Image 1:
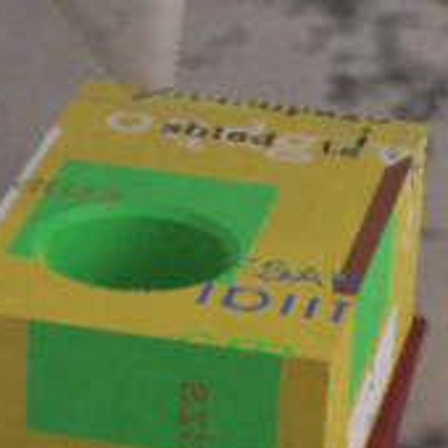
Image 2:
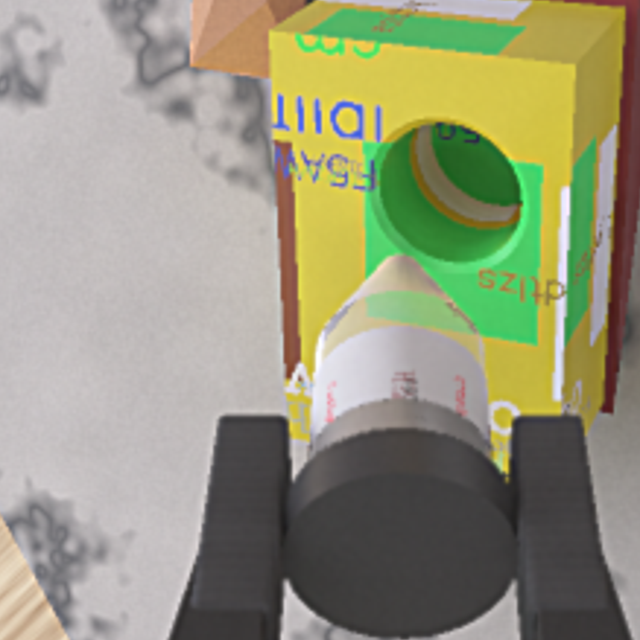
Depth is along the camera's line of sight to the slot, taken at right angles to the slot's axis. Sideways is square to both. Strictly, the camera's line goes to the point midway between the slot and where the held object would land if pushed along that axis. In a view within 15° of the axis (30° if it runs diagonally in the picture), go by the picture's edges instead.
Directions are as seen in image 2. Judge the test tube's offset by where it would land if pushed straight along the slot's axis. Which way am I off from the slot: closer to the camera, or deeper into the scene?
Deeper into the scene.

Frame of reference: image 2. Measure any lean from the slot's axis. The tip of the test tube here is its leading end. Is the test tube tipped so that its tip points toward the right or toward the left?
Its tip points toward the left.

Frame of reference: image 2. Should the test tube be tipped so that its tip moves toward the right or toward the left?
Its tip should move toward the right.

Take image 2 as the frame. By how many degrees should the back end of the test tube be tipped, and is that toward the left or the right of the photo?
22°, toward the left.
